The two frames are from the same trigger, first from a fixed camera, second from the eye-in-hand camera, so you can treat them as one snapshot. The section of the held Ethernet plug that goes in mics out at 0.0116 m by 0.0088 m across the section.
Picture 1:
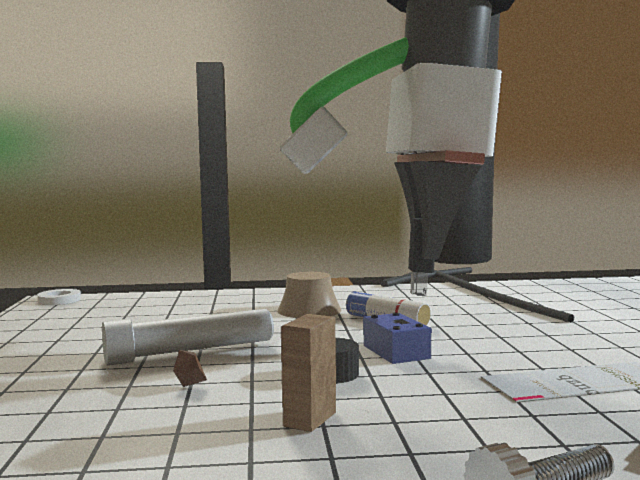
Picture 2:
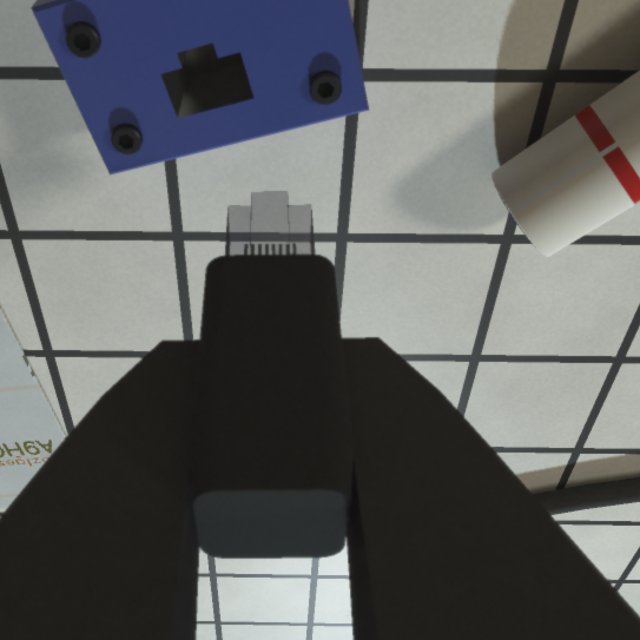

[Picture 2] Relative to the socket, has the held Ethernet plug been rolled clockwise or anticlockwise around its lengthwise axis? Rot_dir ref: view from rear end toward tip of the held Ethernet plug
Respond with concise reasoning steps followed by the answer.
Across its tip, its midline runs from (229, 223) to (310, 223)
Matched to the socket, that would run from (231, 232) to (309, 214)
So it's rolled about 15° clockwise
Answer: clockwise
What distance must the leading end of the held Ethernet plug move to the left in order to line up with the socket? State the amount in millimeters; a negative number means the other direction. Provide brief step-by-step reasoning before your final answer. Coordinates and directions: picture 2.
Tip at (269, 223), socket at (207, 86)
Gap along the axis ≈ 15.1 mm
Pushed straight in, it lands at (271, 170)
Its miss has a component of 71.3 px to the right
Scale that way ≈ 6.63 px/mm
Offset = 71.3 / 6.63 = 10.8 mm
Answer: +10.8
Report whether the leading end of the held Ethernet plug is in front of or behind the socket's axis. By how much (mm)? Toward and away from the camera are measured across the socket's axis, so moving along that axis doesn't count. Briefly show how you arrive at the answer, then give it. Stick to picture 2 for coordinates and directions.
Picture 2: tip at (269, 223), socket at (207, 86)
Picture 1: tip at (419, 294), socket at (401, 321)
Let g be the gap along the axis, d the offset away from picture 2's camera, and s the offset to the right in picture 2
s ≈ 10.8 mm
In picture 2 it looks 16.0 mm out along the axis: 0.4 g + 0.91 d - 0.11 s = 16.0
In picture 1 it looks 17.6 mm out along the axis: 0.97 g + 0.02 d + 0.25 s = 17.6
Solving: g = 15.1 mm, d = 12.2 mm
Answer: behind, 12.2 mm
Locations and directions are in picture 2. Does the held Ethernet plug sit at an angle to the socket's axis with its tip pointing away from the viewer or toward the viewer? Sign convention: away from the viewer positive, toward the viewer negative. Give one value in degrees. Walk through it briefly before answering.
If it were straight, the held Ethernet plug would be seen about 33° from end-on
It's seen about 36° from end-on
Its rear end leans 36 - 33 = 3° away from the viewer, so its tip points toward the viewer
Answer: -3
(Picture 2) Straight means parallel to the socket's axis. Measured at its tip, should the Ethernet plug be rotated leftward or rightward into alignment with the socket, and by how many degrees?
Rightward, 2°
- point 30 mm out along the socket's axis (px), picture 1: (401, 274)
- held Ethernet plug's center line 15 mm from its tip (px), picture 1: (420, 270)
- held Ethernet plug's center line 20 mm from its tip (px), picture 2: (270, 321)
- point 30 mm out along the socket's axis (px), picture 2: (187, 195)
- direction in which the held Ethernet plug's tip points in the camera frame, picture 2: [0.00, -0.72, 0.69]
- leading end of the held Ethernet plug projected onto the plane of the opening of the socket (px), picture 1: (419, 317)
